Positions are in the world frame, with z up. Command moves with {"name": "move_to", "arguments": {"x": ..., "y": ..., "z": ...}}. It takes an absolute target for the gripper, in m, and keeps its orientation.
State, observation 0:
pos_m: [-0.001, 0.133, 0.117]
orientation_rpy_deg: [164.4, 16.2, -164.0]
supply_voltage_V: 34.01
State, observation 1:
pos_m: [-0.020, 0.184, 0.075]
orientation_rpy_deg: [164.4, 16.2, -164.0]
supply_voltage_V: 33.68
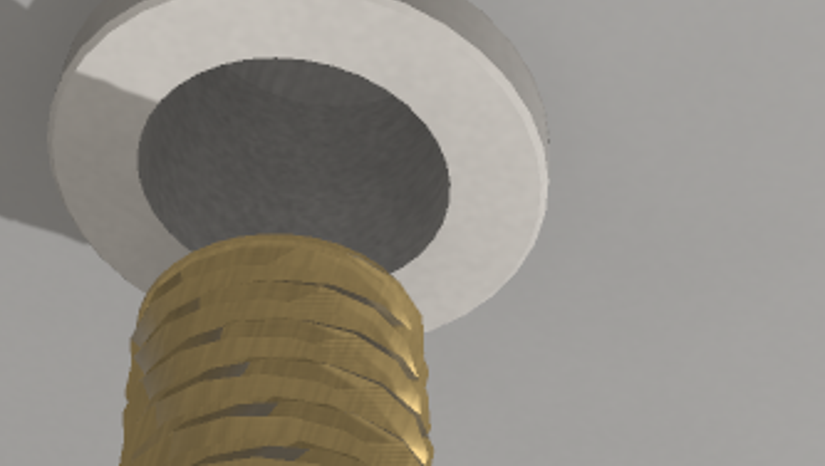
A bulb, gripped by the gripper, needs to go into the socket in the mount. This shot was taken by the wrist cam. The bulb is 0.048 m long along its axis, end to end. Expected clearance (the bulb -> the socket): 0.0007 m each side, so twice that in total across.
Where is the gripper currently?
[-0.020, 0.184, 0.075]
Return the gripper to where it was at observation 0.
{"name": "move_to", "arguments": {"x": -0.001, "y": 0.133, "z": 0.117}}
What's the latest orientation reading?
[164.4, 16.2, -164.0]
